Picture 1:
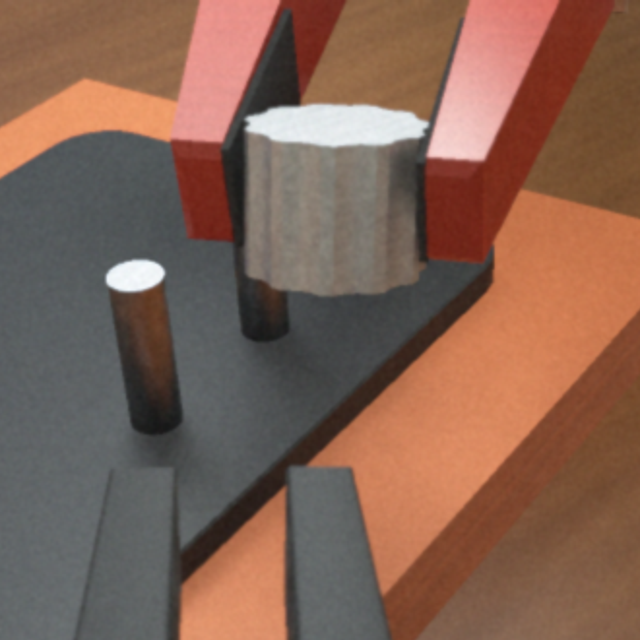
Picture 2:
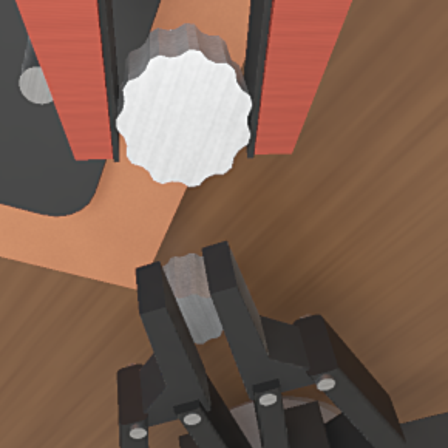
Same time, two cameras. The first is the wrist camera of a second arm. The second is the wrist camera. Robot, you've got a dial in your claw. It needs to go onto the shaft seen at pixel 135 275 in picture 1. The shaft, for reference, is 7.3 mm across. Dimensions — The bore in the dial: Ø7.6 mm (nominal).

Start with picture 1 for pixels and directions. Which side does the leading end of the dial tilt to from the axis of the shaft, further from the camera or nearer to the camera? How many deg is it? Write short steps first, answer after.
Leading end at x=334, y=266
10 mm back along its center line: x=336, y=185
If it were straight, that would be at x=330, y=192
The difference has a component of 9.1 px further from the camera
At about 4.12 px/mm, that's 9.1 / 4.12 = 2.2 mm
Its back end leans asin(2.2 / 10) = 13° that way, so its leading end points nearer to the camera
Answer: 13° nearer
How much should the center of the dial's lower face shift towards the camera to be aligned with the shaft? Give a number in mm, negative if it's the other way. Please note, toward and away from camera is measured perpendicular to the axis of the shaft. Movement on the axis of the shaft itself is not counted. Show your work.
Picture 1: leading end at x=334, y=266, shaft at x=135, y=275
Picture 2: leading end at x=181, y=89, shaft at x=39, y=85
Let g be the gap along the axis, d the offset away from picture 1's camera, and s the offset to the right in picture 1
s ≈ 24.5 mm
In picture 1 it looks -2.2 mm out along the axis: 0.86 g + 0.51 d - 0.04 s = -2.2
In picture 2 it looks -5.4 mm out along the axis: 0.52 g - 0.69 d - 0.51 s = -5.4
Solving: g = 3.2 mm, d = -7.8 mm
Answer: -7.8
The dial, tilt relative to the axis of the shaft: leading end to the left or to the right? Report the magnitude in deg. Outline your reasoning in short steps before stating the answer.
Leading end at x=334, y=266
10 mm back along its center line: x=336, y=185
If it were straight, that would be at x=330, y=192
The difference has a component of 7.7 px to the right
At about 8.51 px/mm, that's 7.7 / 8.51 = 0.9 mm
Its back end leans asin(0.9 / 10) = 5° that way, so its leading end points to the left
Answer: 5° left
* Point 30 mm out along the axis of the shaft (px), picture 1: x=100, y=46
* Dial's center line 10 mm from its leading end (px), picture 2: x=183, y=107
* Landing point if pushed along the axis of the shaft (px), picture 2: x=180, y=79
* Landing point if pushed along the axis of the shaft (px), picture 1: x=335, y=289
